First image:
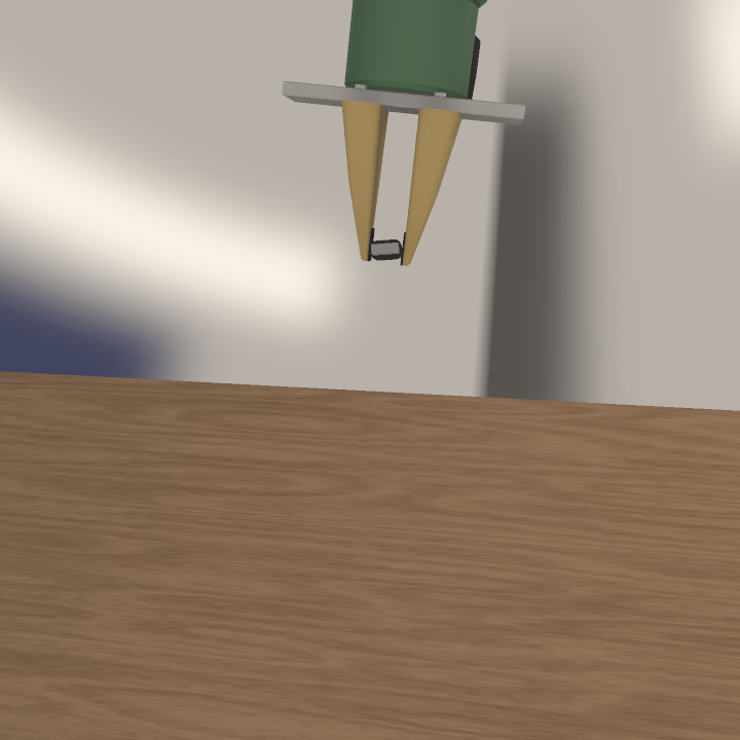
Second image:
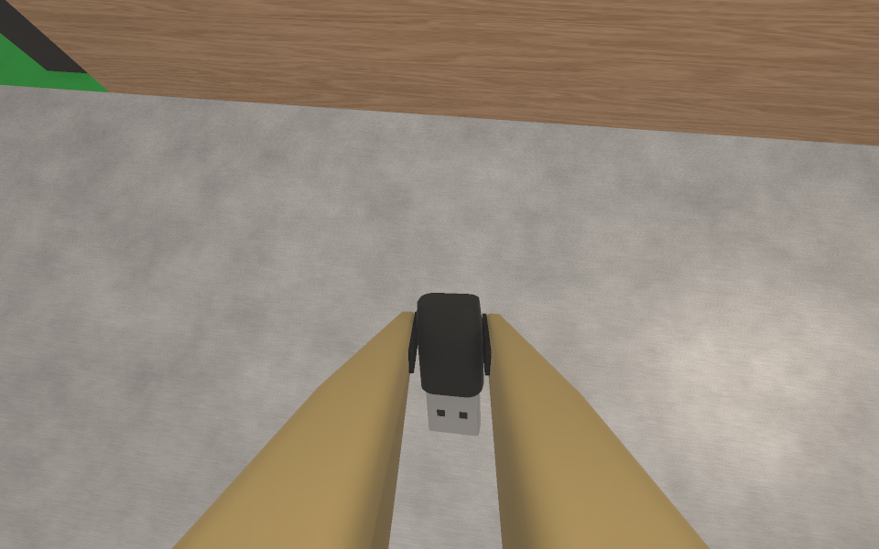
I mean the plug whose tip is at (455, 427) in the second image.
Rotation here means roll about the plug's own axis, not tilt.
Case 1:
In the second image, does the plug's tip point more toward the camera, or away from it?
Away
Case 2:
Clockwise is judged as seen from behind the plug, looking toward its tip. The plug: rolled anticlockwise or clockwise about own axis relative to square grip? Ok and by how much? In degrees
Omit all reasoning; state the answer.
Clockwise, 11 degrees
